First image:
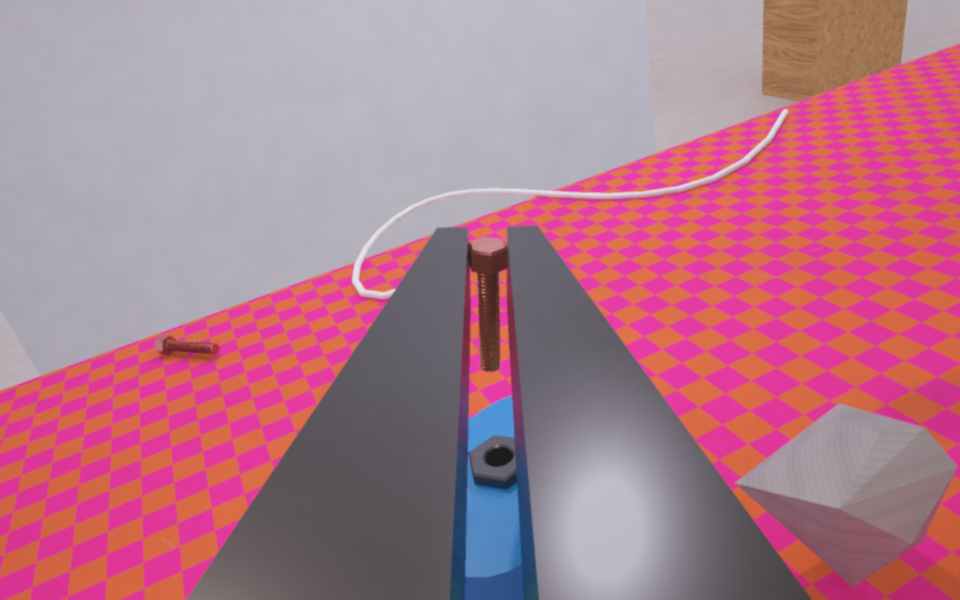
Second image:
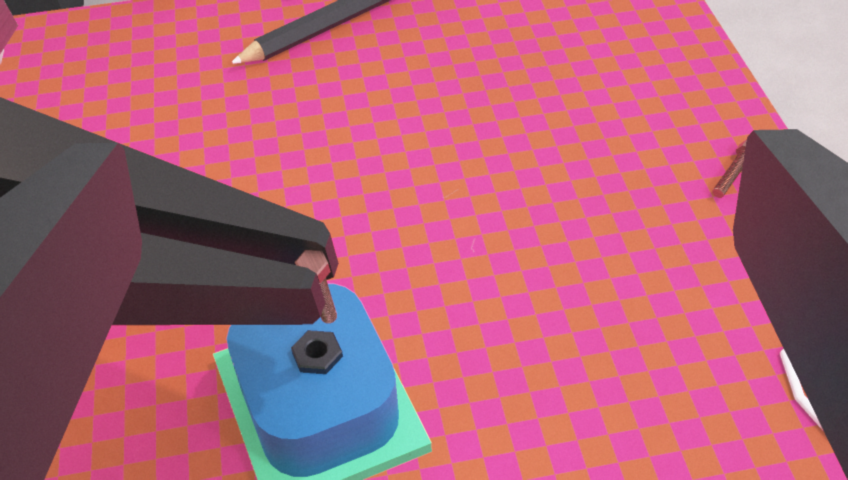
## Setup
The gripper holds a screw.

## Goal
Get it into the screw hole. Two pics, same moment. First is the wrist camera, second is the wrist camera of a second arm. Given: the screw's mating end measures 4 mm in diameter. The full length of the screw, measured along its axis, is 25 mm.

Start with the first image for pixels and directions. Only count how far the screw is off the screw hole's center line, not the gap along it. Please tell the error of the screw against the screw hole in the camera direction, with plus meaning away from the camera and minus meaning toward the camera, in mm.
+5 mm
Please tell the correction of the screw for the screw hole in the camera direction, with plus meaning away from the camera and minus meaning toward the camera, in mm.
-5 mm
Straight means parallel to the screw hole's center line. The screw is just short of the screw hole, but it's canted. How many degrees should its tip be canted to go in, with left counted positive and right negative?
-9.2°
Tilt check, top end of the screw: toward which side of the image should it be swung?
Left
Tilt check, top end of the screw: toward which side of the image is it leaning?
Right
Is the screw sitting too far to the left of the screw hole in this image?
No
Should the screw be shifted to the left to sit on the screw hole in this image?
Yes
